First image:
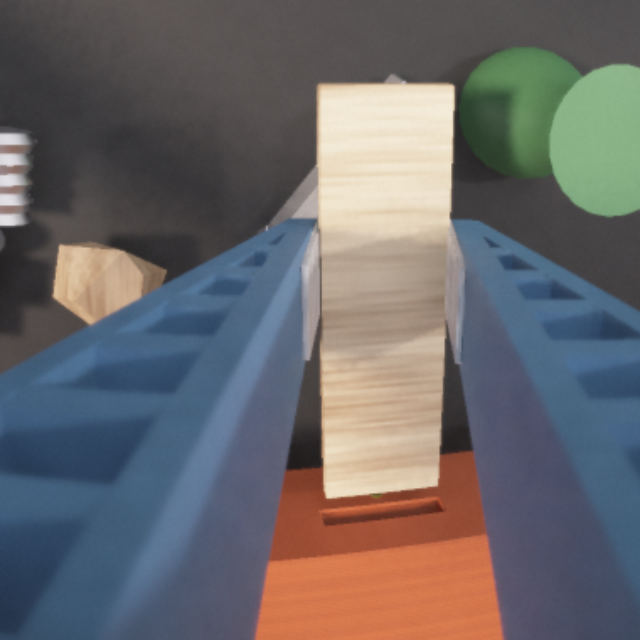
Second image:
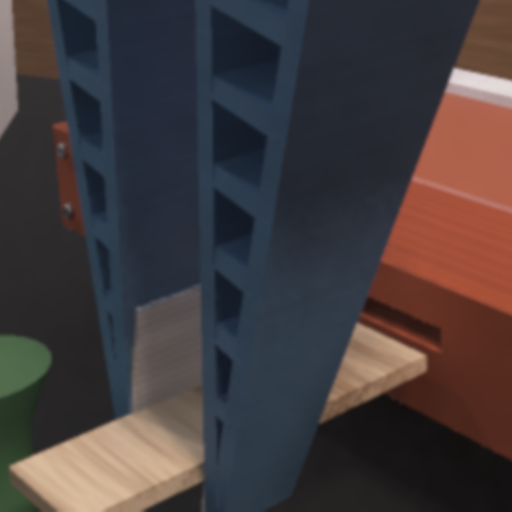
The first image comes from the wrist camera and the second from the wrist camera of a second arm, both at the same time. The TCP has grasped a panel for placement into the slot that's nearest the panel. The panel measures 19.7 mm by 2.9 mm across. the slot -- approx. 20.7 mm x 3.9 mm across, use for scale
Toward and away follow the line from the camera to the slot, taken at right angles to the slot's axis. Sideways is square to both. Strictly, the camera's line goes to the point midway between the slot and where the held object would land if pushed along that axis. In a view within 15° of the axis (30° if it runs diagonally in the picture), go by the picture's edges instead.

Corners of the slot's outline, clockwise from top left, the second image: (359, 294), (439, 329), (439, 350), (360, 313)
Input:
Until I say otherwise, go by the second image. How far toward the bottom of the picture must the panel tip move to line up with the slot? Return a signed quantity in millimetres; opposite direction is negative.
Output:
-3
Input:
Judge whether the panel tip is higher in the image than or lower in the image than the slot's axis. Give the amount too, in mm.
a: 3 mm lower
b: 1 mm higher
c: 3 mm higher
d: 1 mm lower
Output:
a
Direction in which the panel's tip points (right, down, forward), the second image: [0.76, -0.19, 0.62]
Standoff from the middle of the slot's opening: 2 mm
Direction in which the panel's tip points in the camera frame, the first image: [-0.02, 0.96, 0.29]
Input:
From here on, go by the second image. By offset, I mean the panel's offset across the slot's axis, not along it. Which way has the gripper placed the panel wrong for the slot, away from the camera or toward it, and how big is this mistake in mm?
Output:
Away from the camera, 3 mm.
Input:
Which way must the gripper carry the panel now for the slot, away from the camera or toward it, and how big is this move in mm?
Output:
Toward the camera, 3 mm.
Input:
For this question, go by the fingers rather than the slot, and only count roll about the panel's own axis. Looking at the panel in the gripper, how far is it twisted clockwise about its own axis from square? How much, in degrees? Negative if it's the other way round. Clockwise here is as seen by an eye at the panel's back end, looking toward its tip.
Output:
-13
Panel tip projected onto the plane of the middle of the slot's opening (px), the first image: (381, 498)
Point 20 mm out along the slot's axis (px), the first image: (383, 410)
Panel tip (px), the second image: (387, 344)
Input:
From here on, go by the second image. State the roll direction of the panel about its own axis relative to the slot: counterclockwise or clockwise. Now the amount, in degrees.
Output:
0 degrees
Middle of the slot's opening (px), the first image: (382, 511)
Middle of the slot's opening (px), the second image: (398, 321)
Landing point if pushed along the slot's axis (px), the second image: (396, 340)
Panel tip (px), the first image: (381, 488)
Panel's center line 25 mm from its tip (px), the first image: (382, 359)
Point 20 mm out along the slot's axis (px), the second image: (311, 360)
